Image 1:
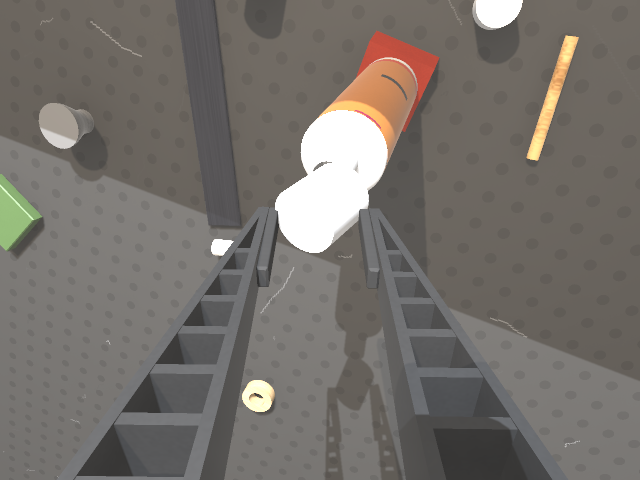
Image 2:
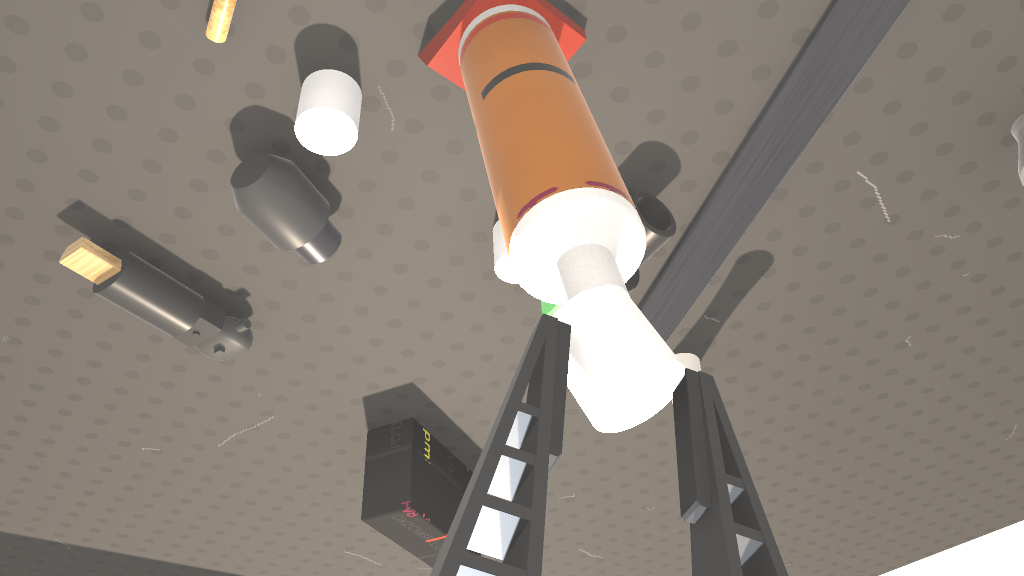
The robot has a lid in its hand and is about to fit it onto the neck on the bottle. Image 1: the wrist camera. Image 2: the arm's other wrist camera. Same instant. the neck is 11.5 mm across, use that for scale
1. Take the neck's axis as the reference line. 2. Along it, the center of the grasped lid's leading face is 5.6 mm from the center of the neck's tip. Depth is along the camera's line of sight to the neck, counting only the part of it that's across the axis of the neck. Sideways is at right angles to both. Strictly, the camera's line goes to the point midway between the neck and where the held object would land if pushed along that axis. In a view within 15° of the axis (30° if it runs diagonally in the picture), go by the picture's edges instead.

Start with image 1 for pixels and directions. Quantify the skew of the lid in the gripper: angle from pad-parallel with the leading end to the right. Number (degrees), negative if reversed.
33
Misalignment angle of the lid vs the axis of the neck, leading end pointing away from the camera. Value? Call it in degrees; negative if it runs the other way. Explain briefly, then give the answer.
Leading end at (340, 192)
10 mm back along its center line: (319, 208)
If it were straight, that would be at (330, 210)
The difference has a component of 5.5 px further from the camera
At about 3.47 px/mm, that's 5.5 / 3.47 = 1.6 mm
Its tail end leans asin(1.6 / 10) = 9° that way, so its leading end points nearer to the camera
Answer: -9
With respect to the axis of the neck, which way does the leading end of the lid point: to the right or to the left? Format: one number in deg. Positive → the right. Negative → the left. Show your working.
Leading end at (340, 192)
10 mm back along its center line: (319, 208)
If it were straight, that would be at (330, 210)
The difference has a component of 10.1 px to the left
At about 4.09 px/mm, that's 10.1 / 4.09 = 2.5 mm
Its tail end leans asin(2.5 / 10) = 14° that way, so its leading end points to the right
Answer: 14
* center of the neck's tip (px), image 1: (328, 177)
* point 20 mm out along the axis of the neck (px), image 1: (305, 211)
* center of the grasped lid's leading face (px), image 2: (585, 322)
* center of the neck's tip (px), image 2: (599, 309)
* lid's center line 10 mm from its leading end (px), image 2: (615, 364)
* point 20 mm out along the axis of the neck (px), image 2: (630, 395)
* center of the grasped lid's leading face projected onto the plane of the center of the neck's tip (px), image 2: (577, 299)
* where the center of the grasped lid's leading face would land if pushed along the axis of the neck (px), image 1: (345, 184)
